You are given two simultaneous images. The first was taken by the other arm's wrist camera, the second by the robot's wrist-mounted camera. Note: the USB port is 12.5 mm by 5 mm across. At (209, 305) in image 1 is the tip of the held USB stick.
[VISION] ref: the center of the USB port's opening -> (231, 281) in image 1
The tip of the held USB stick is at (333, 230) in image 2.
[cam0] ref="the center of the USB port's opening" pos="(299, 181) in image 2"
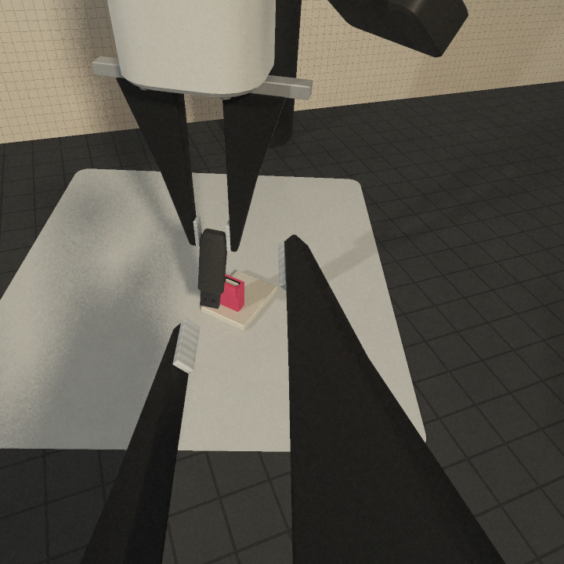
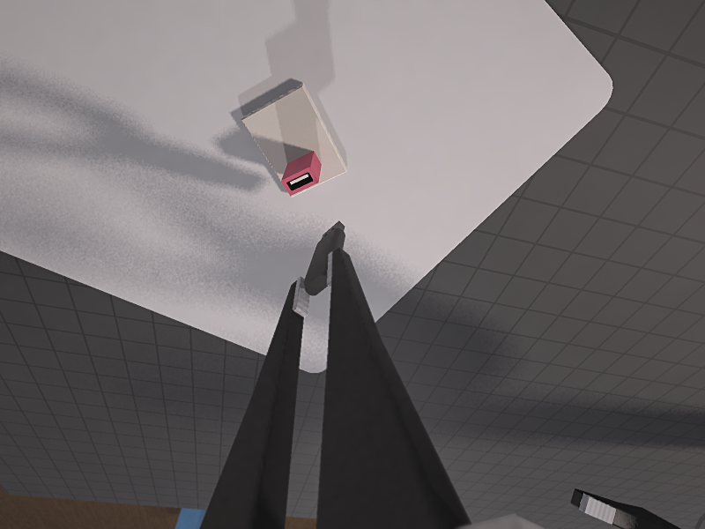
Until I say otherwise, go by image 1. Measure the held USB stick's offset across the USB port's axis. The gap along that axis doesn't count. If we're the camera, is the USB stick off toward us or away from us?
toward us
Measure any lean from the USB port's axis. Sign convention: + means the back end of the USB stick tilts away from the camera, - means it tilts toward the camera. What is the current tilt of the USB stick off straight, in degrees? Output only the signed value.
+8
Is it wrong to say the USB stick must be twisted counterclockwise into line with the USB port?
Yes
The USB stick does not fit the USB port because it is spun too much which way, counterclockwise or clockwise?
counterclockwise
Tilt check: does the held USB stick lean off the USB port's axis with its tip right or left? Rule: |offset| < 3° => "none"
left
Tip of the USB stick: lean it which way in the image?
Right
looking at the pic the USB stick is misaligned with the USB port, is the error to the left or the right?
to the left
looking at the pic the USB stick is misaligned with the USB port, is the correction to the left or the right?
to the right
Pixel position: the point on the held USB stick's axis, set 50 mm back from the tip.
(214, 235)
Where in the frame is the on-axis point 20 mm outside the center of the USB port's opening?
(230, 258)
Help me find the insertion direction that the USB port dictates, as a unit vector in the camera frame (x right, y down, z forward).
[-0.05, 0.74, 0.67]
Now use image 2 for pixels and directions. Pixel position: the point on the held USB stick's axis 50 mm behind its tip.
(319, 281)
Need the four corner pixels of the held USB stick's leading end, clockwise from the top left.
(322, 234), (339, 220), (345, 226), (328, 240)
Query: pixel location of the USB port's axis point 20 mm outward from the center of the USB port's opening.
(294, 201)
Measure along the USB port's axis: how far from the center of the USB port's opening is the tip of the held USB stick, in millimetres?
4.1 mm
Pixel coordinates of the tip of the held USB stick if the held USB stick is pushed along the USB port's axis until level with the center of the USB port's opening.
(334, 226)
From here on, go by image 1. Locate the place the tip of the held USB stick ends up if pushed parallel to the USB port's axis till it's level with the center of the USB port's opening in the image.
(210, 309)
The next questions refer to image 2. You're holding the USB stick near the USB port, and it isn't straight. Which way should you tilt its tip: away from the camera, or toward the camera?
toward
